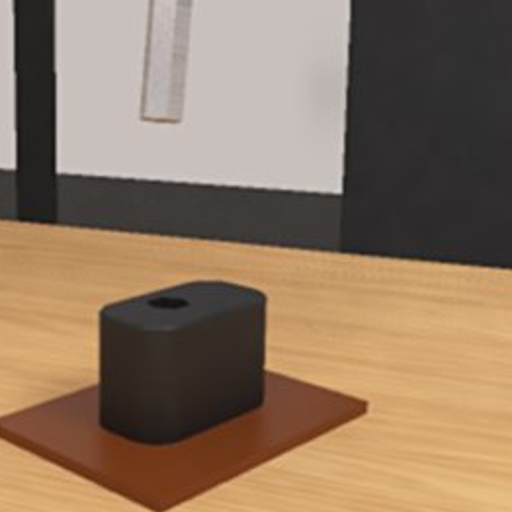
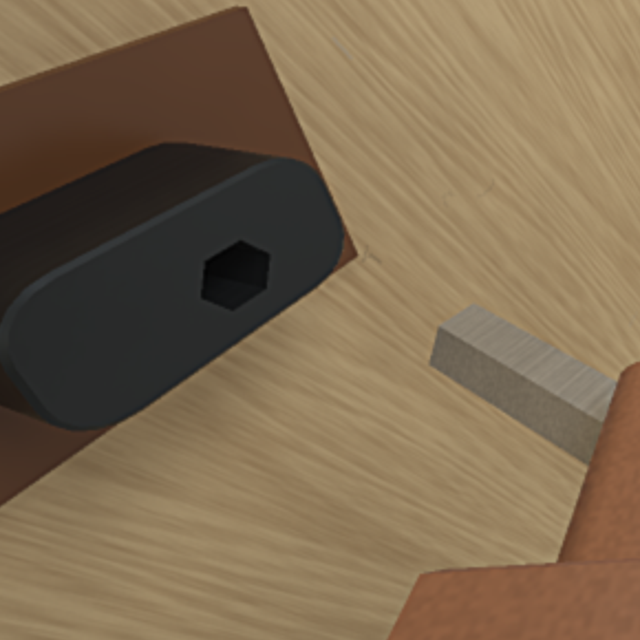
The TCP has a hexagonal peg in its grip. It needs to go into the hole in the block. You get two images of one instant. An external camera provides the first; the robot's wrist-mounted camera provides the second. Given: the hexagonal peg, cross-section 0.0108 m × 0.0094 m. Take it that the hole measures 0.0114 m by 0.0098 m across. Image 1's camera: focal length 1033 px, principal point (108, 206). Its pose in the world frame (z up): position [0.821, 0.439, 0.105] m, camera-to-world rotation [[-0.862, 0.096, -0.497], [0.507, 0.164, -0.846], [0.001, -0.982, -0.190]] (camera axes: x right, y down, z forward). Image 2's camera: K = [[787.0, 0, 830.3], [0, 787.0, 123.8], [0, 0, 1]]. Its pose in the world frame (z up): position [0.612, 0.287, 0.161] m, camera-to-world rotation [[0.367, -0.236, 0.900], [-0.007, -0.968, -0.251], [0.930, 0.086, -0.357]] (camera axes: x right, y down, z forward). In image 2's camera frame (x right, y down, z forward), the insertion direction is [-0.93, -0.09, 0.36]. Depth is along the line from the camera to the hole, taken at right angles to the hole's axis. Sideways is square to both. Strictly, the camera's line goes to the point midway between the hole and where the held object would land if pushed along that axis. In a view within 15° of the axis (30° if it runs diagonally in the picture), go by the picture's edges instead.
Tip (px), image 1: (160, 121)
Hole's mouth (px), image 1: (168, 303)
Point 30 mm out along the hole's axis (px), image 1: (169, 184)
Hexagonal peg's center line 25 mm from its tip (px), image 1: (169, 18)
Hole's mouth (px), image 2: (236, 275)
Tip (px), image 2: (462, 339)
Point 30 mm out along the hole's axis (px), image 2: (374, 307)
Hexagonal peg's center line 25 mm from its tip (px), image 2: (589, 414)
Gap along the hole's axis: 45.1 mm
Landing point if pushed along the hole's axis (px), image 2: (247, 287)
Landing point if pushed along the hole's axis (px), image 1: (158, 301)
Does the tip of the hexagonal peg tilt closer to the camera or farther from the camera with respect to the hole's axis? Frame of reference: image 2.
Farther
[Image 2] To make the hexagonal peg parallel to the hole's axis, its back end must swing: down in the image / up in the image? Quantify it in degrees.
Up, 12°
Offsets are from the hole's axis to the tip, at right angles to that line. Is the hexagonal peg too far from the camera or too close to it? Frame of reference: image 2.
Too far from the camera, by 2.4 mm.
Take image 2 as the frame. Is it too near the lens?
No
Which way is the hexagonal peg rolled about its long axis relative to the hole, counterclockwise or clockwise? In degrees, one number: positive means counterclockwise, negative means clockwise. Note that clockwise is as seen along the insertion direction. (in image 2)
-2
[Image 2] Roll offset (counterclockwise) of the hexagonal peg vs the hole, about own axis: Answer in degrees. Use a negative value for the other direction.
-2
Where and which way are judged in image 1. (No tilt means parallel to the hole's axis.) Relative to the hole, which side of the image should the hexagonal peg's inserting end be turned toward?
Right
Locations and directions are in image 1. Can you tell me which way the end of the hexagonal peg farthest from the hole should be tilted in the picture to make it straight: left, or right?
Left
